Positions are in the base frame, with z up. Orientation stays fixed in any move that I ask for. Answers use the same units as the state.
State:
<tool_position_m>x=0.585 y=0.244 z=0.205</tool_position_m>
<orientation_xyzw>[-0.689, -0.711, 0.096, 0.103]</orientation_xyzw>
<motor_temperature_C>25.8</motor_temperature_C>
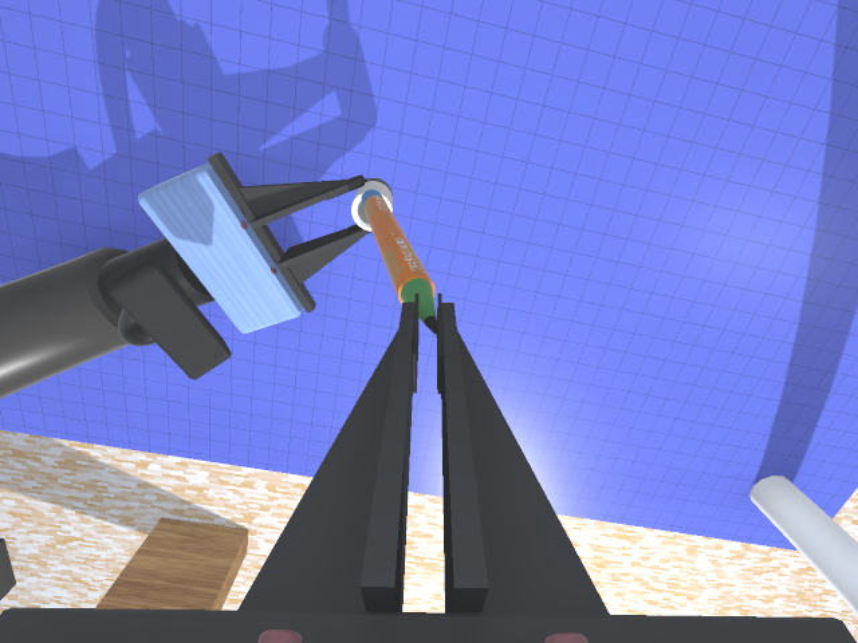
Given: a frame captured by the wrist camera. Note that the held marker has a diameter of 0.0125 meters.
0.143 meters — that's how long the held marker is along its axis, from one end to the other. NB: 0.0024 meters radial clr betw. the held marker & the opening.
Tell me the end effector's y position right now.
0.244
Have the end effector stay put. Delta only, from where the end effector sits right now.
x=0.000 y=0.000 z=0.000
